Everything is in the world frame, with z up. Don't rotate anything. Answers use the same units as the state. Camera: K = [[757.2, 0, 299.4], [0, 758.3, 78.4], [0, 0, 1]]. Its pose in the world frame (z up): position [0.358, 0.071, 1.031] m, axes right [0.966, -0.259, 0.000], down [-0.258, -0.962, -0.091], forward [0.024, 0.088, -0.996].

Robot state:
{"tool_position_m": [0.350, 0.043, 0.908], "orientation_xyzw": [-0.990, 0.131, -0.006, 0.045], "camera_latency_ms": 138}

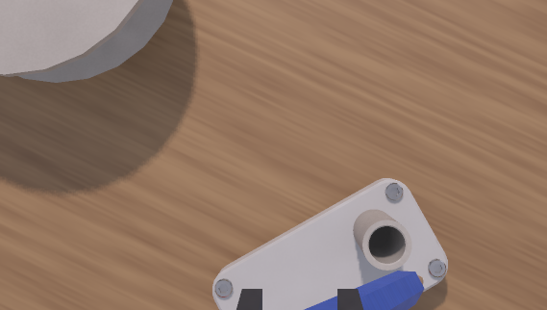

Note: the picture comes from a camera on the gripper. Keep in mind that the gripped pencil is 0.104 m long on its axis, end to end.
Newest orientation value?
[-0.990, 0.131, -0.006, 0.045]
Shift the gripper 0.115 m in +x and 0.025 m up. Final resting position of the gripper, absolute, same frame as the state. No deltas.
[0.465, 0.043, 0.933]
